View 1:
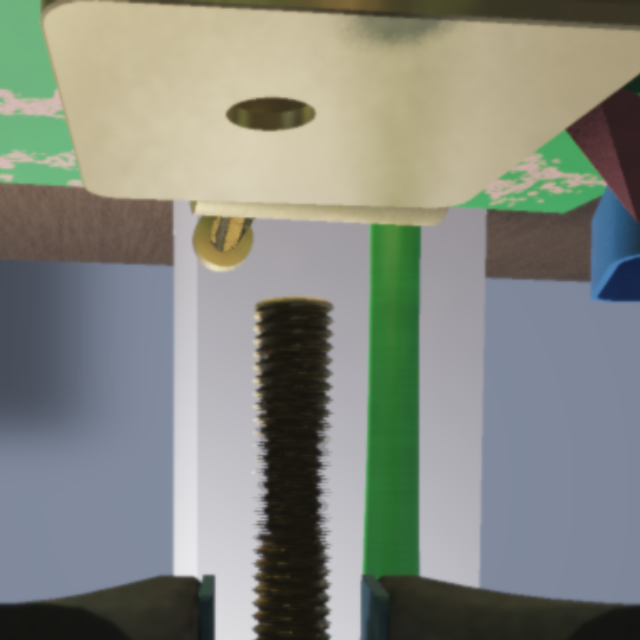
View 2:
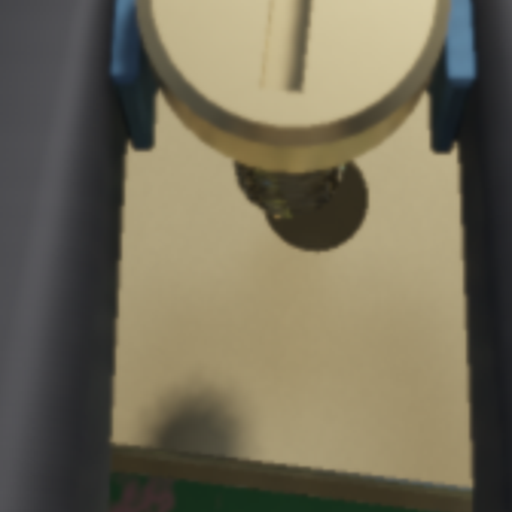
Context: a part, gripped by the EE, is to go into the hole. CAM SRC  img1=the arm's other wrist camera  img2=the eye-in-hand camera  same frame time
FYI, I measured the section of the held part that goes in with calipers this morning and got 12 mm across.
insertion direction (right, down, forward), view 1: [0.00, -1.00, -0.06]
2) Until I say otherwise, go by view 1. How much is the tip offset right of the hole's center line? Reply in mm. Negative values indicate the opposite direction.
3.5
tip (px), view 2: (288, 163)
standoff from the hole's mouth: 28.2 mm
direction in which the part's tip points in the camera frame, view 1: [0.01, -1.00, 0.00]
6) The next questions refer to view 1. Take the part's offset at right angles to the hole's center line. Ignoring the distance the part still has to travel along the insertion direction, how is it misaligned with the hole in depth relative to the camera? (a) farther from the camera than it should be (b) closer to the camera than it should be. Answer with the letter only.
b
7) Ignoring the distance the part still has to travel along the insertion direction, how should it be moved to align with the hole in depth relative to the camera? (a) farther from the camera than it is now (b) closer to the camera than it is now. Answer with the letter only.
a
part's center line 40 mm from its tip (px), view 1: (291, 578)
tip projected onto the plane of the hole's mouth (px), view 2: (287, 222)
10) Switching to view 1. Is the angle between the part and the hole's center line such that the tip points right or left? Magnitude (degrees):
0°
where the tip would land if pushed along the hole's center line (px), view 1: (294, 107)
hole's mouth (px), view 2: (315, 197)
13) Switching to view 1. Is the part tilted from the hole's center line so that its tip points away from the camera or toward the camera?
away
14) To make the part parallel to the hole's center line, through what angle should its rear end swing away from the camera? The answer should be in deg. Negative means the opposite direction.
3
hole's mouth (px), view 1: (270, 114)
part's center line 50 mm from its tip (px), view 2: (292, 35)
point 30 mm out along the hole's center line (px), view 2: (319, 130)
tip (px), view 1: (293, 304)
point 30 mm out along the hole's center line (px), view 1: (269, 319)
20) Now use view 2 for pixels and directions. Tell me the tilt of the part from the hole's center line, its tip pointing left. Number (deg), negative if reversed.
0
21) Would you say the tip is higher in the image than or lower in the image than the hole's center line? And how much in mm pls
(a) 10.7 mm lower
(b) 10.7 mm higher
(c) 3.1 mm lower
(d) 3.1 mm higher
c
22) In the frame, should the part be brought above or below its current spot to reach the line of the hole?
Above
